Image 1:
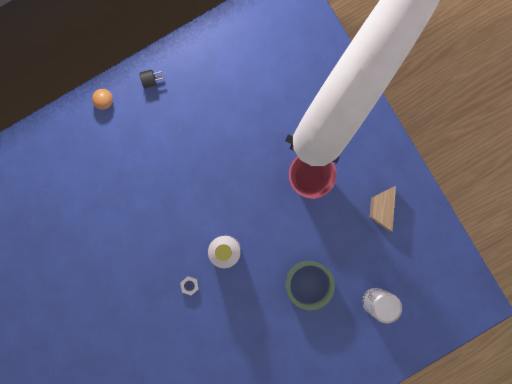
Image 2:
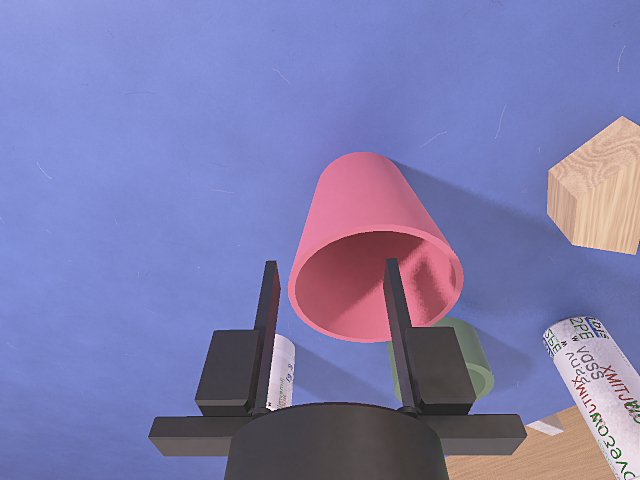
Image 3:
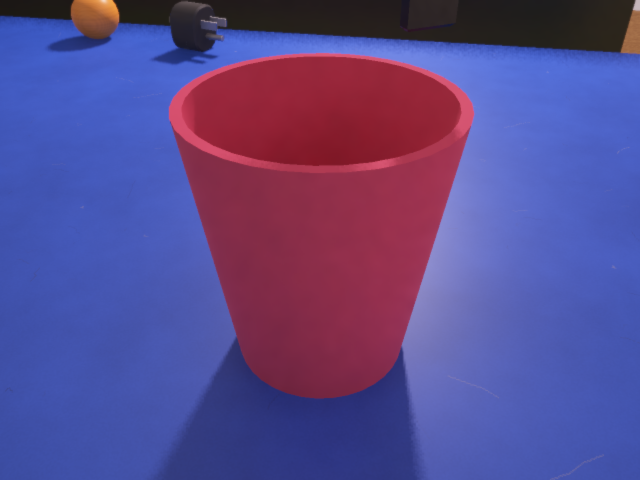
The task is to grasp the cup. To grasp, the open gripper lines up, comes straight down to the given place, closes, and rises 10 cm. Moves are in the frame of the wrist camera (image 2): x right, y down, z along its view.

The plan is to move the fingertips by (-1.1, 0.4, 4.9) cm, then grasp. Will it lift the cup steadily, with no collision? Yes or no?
Yes

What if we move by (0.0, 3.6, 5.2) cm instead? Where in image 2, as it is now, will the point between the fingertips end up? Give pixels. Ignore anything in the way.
(328, 328)

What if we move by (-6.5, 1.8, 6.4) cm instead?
(218, 292)

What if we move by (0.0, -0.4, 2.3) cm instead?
(329, 260)

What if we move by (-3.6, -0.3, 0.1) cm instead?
(243, 264)
